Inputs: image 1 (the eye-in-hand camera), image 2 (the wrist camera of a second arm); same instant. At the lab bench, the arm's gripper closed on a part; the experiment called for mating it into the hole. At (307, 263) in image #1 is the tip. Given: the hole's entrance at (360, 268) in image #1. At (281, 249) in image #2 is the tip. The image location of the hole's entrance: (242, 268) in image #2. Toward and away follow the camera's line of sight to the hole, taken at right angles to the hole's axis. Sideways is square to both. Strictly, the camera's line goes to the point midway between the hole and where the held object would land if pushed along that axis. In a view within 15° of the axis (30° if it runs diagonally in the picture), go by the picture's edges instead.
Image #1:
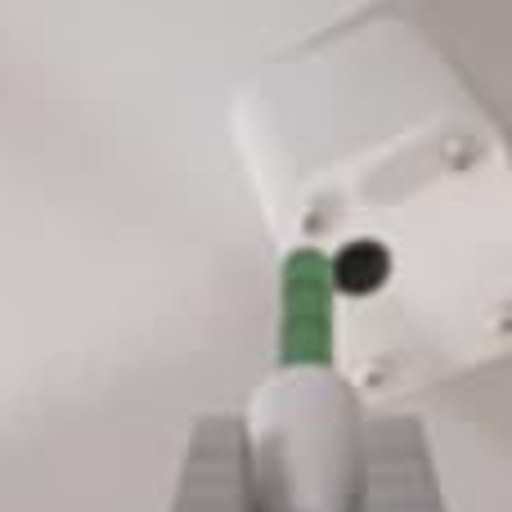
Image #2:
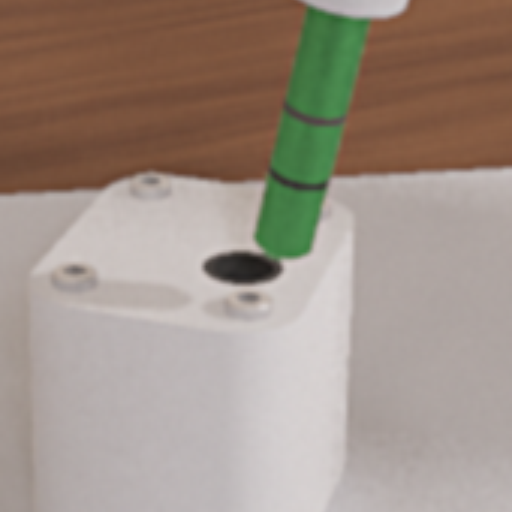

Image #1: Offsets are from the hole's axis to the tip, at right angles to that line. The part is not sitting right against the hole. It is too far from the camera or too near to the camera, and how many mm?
Too near to the camera, by 8.2 mm.
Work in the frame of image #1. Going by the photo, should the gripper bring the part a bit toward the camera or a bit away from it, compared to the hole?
A bit away from the camera, 8.2 mm.
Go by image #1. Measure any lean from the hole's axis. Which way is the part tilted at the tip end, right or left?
Right
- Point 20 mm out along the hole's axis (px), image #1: (399, 351)
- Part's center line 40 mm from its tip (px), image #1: (306, 471)
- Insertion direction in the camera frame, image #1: [-0.18, -0.66, 0.73]
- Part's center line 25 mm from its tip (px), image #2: (333, 35)
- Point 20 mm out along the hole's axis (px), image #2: (245, 99)
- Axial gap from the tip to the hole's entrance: 6.8 mm
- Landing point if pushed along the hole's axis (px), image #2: (279, 307)
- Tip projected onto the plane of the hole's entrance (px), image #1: (296, 237)
